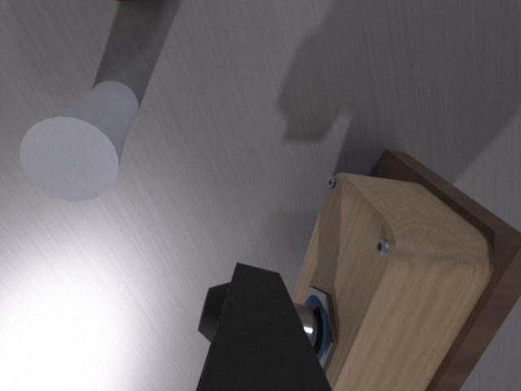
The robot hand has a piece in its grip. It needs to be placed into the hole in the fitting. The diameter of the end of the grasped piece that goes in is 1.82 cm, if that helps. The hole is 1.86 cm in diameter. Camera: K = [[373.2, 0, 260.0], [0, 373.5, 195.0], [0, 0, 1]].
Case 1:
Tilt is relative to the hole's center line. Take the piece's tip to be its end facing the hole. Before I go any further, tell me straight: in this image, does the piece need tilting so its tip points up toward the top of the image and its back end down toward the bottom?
Yes
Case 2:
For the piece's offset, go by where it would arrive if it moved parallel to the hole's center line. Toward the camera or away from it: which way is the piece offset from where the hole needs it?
Toward
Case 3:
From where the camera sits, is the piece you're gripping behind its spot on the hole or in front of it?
In front
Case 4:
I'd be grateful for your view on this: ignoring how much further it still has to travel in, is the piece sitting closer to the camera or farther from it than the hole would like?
closer
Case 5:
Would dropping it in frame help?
No
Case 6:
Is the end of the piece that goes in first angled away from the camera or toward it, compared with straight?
toward
